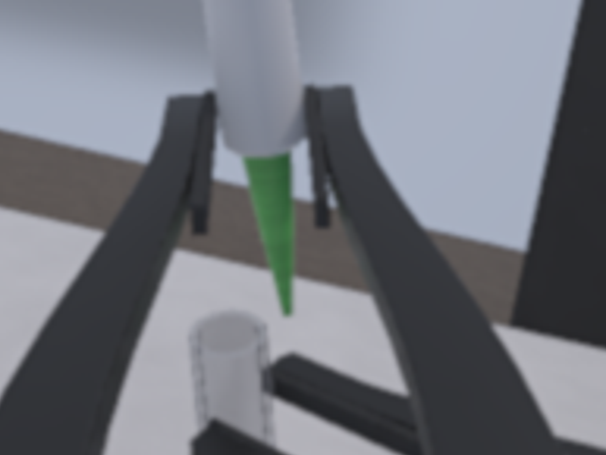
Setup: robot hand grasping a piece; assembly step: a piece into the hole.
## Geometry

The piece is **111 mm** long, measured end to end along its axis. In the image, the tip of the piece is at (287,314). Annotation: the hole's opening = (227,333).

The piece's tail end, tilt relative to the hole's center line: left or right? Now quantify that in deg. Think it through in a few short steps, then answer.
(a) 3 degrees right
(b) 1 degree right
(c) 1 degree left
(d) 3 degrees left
Tip at (287,314)
50 mm back along its center line: (252,38)
If it were straight, that would be at (269,45)
The difference has a component of 16.1 px left
At about 6.06 px/mm, that's 16.1 / 6.06 = 2.7 mm
Its tail end leans asin(2.7 / 50) = 3° that way, so its tip points right
So: d
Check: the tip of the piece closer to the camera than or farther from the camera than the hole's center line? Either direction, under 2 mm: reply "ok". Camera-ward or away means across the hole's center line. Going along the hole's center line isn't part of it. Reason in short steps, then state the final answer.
Tip at (287,314), hole at (227,333)
Gap along the axis ≈ 5.9 mm
Pushed straight in, it lands at (289,343)
Its miss has a component of 15.5 px closer to the camera
Scale that way ≈ 3.46 px/mm
Offset = 15.5 / 3.46 = 4.5 mm
So: Closer
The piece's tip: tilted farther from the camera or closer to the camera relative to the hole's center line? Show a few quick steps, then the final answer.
Tip at (287,314)
50 mm back along its center line: (252,38)
If it were straight, that would be at (269,45)
The difference has a component of 10.3 px farther from the camera
At about 2.13 px/mm, that's 10.3 / 2.13 = 4.8 mm
Its tail end leans asin(4.8 / 50) = 6° that way, so its tip points closer to the camera
So: Closer
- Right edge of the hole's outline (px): (258,330)
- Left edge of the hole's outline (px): (197,335)
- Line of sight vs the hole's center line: 55 degrees
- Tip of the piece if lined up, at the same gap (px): (225,304)
